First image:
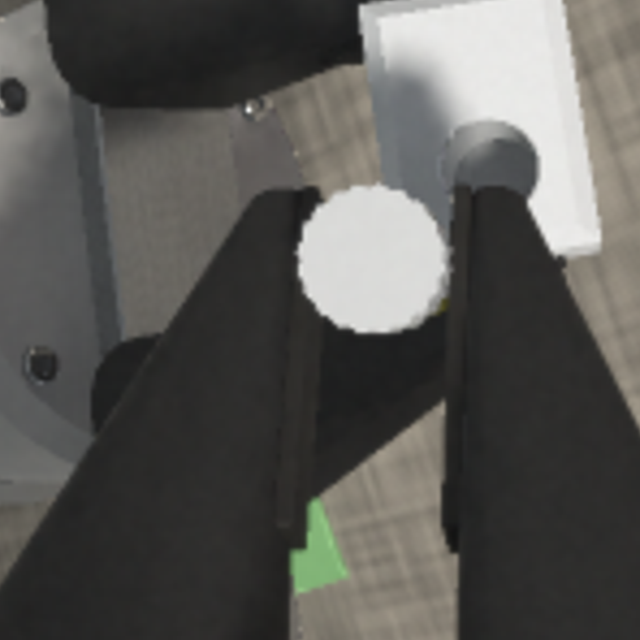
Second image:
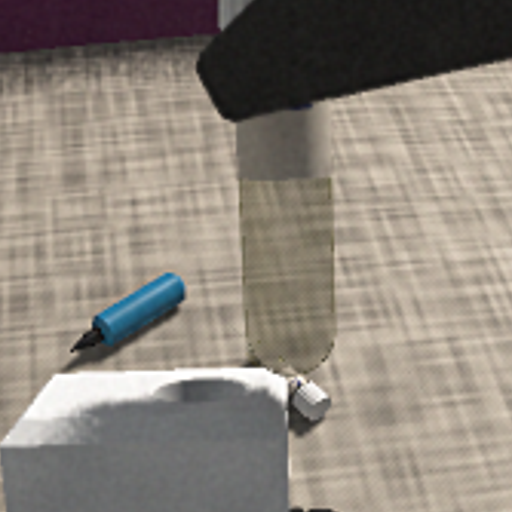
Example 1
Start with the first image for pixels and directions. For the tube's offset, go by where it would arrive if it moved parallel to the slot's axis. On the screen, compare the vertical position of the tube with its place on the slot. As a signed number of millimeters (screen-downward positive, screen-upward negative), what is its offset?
+10 mm
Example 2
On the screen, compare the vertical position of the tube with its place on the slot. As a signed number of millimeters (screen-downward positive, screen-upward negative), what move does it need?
-10 mm
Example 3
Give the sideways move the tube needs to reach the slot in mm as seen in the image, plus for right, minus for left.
+6 mm
